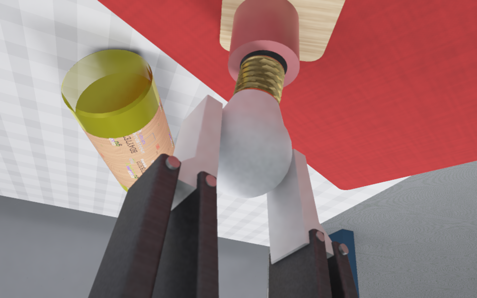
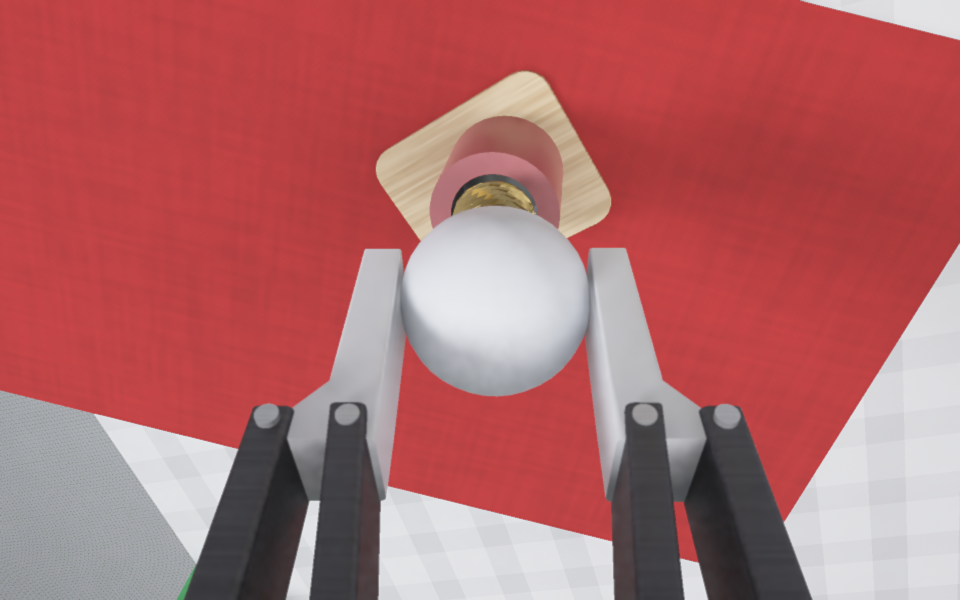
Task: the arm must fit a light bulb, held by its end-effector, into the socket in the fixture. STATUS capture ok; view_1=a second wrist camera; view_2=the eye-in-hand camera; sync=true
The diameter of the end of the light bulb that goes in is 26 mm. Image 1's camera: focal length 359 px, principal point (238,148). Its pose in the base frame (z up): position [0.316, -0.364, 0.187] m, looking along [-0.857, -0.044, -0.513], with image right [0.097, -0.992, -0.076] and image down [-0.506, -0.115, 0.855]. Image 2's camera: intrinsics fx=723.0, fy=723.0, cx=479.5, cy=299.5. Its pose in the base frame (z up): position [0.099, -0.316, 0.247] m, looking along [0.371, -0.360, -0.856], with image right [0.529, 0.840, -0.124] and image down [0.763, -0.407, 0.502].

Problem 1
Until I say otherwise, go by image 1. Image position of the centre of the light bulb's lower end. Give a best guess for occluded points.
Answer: (262,71)
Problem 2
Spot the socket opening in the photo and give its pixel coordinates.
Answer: (263,67)
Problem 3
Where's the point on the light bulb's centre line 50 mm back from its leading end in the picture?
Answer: (246,143)
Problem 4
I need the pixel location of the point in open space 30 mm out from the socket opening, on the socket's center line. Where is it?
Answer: (261,109)
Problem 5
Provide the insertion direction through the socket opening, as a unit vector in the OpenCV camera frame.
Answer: [0.08, -0.85, 0.51]
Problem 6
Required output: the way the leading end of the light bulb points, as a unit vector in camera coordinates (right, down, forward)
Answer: [0.19, -0.83, 0.53]
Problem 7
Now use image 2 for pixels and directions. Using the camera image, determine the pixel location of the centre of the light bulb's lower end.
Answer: (494,219)
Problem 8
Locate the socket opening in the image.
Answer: (494,215)
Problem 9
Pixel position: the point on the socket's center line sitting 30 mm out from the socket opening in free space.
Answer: (482,259)
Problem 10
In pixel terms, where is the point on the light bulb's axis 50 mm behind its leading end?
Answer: (494,292)
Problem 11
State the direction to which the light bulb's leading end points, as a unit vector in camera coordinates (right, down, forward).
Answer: [0.02, -0.46, 0.89]
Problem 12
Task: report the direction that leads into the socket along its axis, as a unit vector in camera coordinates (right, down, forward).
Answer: [0.12, -0.50, 0.86]
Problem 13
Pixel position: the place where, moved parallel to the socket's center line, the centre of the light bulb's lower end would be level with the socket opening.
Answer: (495,215)
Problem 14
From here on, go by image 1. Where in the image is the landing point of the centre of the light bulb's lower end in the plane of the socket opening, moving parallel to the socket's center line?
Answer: (262,67)
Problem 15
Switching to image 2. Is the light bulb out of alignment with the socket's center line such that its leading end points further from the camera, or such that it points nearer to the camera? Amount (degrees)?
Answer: further, 4°
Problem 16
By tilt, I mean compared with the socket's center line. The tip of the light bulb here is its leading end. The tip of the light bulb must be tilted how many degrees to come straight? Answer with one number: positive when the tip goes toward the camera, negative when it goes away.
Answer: +4°
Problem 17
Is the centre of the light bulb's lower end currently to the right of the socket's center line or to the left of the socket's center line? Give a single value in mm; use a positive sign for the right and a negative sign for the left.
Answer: 0
